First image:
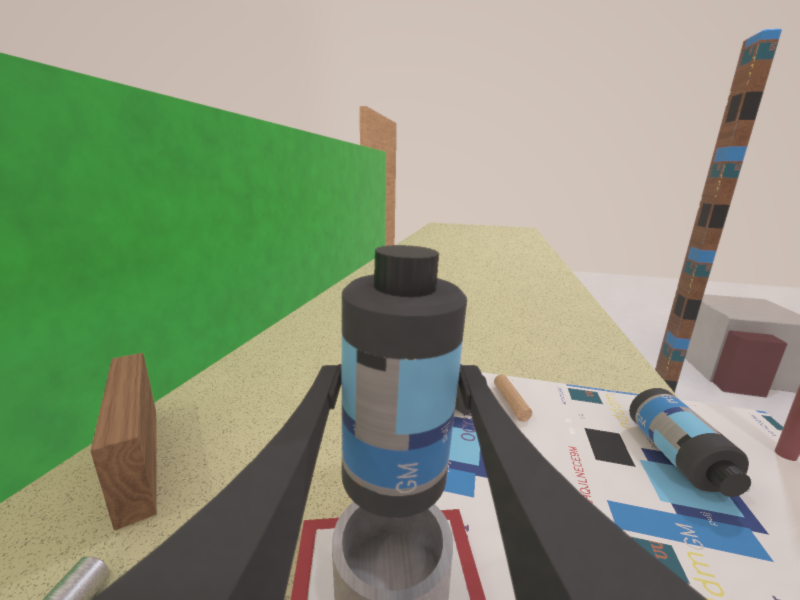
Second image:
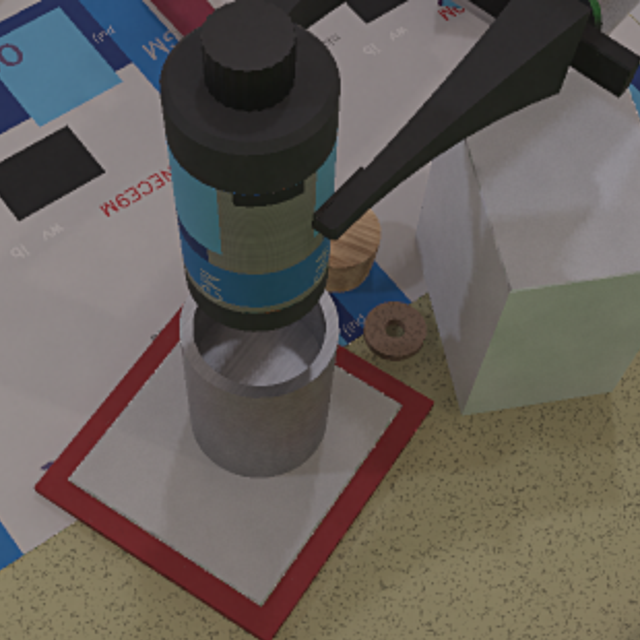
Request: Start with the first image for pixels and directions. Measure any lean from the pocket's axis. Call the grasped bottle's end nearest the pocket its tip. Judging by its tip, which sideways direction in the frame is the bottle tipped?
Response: Left
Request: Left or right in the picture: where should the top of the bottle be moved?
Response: Left
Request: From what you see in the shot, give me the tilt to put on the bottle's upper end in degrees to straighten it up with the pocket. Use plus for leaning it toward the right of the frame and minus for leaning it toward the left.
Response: -2°
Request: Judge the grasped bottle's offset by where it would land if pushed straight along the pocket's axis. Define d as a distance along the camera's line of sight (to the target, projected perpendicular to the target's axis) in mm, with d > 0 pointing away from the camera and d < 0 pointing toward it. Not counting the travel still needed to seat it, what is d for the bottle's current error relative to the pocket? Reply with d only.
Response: 1.1
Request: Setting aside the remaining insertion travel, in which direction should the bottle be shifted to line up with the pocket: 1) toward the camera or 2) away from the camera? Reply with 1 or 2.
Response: 1
